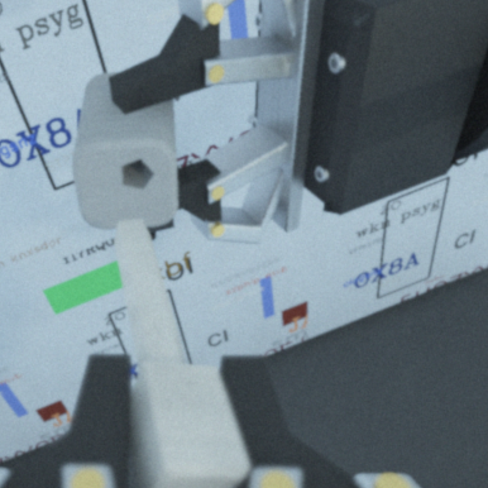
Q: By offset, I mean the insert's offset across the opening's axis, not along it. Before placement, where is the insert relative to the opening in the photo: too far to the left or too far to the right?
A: It's too far to the left.
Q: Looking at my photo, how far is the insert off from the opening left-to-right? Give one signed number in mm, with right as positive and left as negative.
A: -0.6 mm
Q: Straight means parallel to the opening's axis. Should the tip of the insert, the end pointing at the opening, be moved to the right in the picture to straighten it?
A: Yes
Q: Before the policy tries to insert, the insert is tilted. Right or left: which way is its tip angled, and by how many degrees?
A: Left, 9 degrees
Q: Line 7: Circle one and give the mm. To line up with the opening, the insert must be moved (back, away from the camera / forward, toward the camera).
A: Back, away from the camera, 2.8 mm
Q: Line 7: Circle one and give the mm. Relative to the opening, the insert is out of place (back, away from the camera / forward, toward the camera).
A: Forward, toward the camera, 2.8 mm
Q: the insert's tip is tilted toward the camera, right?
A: no
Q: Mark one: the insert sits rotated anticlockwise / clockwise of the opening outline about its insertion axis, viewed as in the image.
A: clockwise
